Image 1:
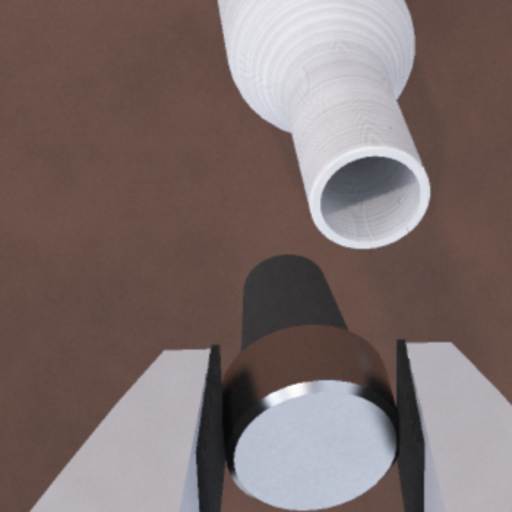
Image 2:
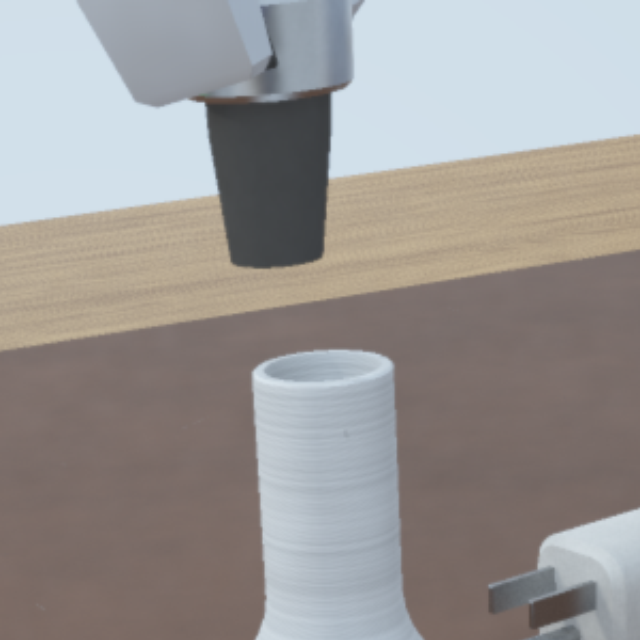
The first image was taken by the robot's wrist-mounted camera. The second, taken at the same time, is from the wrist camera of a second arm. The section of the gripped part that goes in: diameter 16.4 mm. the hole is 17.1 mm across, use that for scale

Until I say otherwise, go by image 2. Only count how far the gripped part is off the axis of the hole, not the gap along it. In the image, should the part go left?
No

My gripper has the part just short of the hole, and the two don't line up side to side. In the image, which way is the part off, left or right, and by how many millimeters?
Left, 5.5 mm

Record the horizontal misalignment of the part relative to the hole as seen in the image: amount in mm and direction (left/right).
5.5 mm left

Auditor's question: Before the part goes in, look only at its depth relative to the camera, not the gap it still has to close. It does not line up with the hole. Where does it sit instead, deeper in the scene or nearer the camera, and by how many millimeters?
Nearer the camera, 15.9 mm

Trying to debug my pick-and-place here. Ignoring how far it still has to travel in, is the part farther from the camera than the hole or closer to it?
Closer

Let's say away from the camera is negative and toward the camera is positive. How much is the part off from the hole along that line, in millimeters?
+15.9 mm
